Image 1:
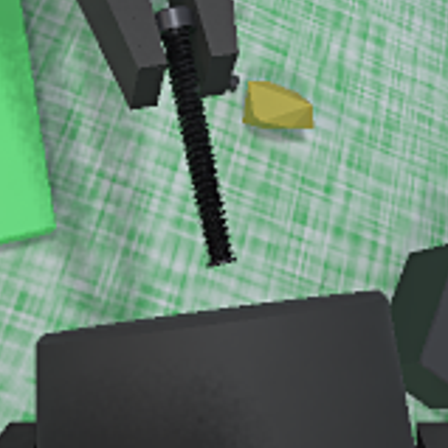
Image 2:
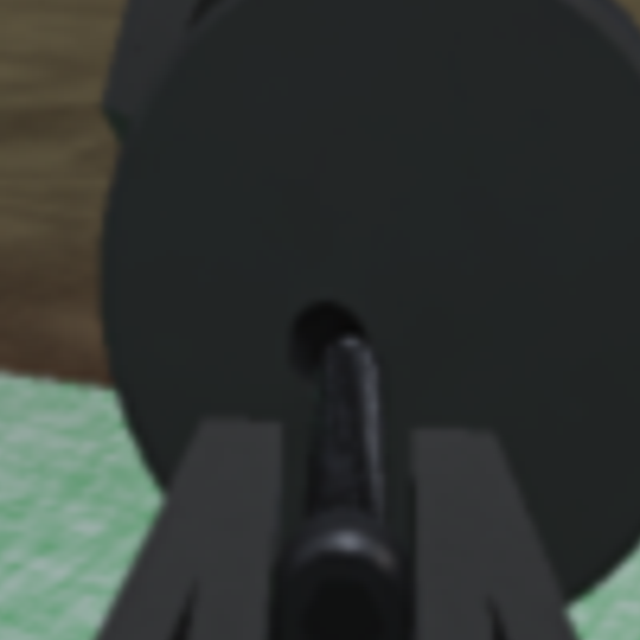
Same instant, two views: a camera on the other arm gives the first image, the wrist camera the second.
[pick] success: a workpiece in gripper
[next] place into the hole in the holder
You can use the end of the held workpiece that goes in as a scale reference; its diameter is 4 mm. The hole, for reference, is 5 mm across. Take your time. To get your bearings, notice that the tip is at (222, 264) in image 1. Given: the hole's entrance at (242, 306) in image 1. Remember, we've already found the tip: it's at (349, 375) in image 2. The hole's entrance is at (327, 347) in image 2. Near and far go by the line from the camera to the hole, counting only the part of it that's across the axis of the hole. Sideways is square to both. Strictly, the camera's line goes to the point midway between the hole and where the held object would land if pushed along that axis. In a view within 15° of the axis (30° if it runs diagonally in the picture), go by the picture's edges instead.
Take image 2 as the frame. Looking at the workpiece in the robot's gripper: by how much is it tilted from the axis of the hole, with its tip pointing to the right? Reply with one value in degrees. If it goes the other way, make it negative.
-6
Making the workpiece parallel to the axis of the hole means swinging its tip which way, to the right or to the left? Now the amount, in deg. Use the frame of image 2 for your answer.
right, 6°
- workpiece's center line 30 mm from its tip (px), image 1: (173, 29)
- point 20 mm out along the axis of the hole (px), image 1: (223, 135)
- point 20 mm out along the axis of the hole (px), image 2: (276, 459)
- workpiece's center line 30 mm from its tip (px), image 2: (342, 599)
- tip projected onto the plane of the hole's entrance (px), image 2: (358, 352)
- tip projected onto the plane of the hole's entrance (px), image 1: (226, 309)
